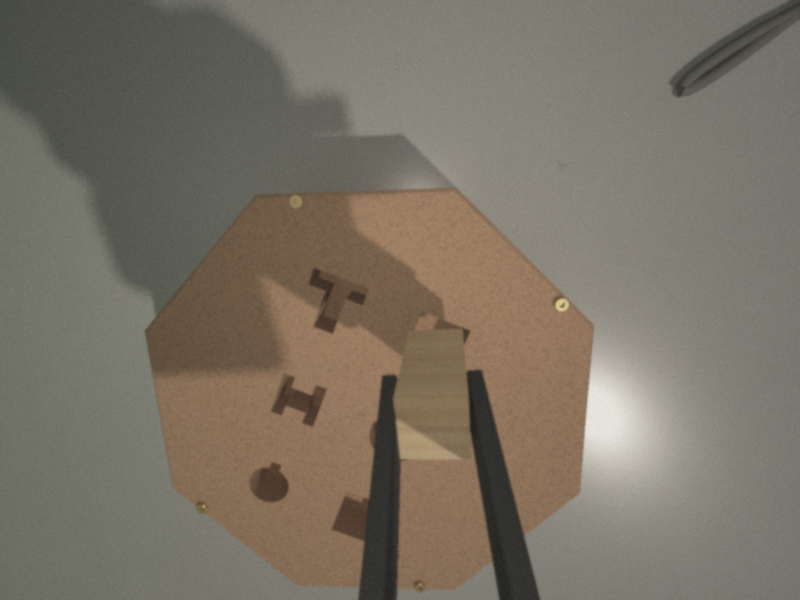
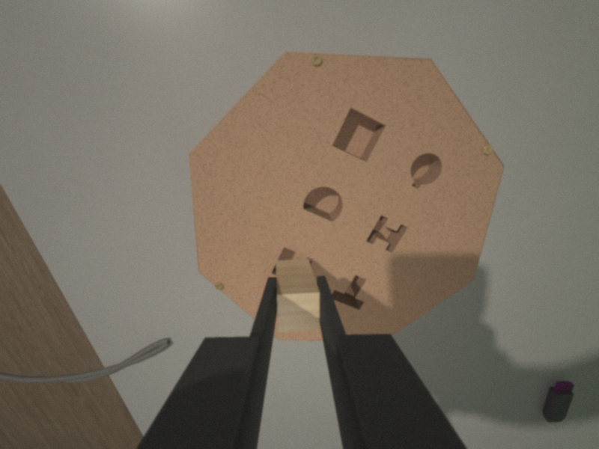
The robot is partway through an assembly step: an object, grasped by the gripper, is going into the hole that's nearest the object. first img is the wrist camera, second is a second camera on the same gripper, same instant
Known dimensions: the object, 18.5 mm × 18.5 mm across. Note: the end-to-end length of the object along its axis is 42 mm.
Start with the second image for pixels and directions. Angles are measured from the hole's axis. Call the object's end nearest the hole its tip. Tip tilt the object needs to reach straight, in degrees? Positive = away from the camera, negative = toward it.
-6°
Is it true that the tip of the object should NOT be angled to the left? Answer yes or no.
yes
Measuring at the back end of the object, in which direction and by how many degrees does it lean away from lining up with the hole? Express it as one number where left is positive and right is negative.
-4°
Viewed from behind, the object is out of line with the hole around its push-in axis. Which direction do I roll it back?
Clockwise
